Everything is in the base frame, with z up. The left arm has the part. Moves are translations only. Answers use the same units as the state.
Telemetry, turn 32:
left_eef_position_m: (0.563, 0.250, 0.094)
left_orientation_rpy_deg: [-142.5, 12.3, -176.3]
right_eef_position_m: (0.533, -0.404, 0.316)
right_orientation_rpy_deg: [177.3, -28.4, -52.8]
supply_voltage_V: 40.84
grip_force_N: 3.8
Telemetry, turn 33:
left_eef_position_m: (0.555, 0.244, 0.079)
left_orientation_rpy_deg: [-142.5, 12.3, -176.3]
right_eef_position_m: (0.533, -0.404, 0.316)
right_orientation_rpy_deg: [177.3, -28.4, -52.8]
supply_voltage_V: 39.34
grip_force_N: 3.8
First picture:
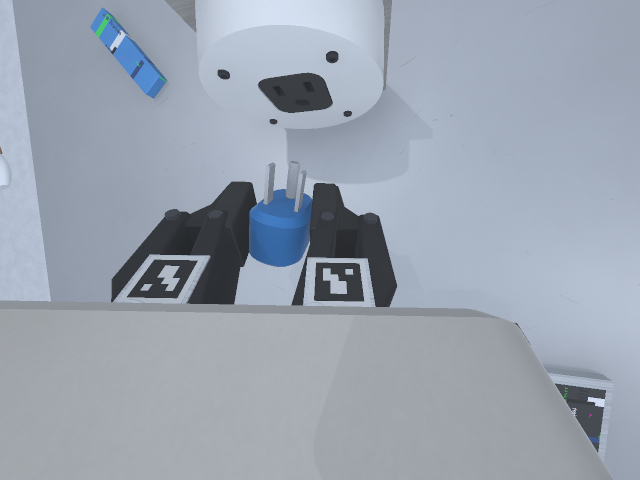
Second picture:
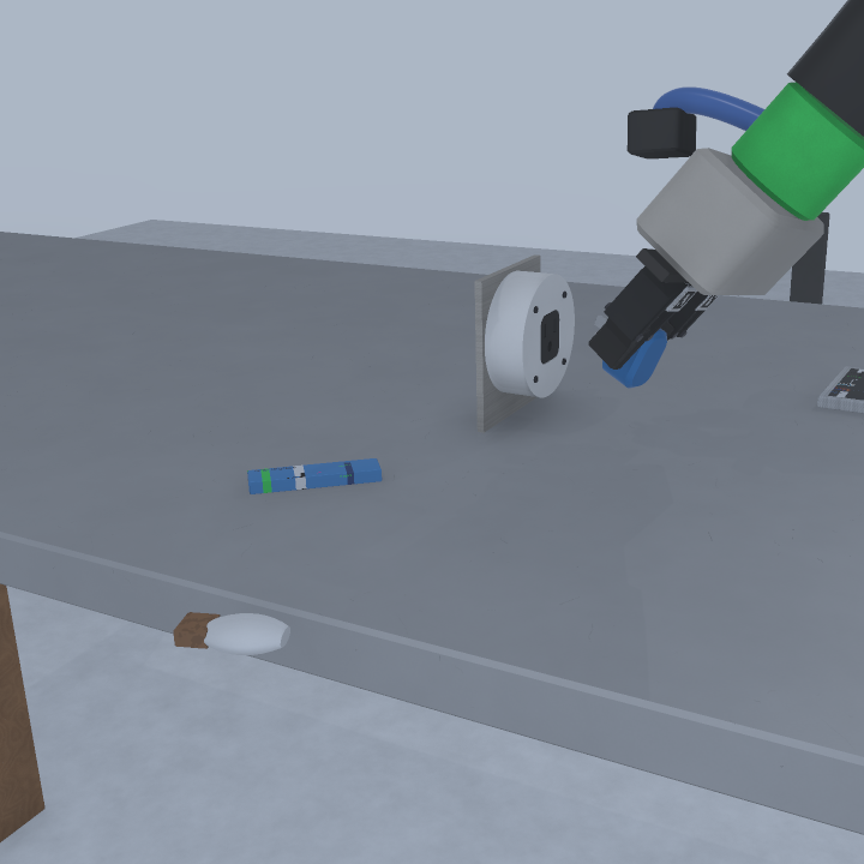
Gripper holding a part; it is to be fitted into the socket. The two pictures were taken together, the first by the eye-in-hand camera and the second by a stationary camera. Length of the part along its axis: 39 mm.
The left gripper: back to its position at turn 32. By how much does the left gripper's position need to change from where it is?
(0.008, 0.006, 0.015)
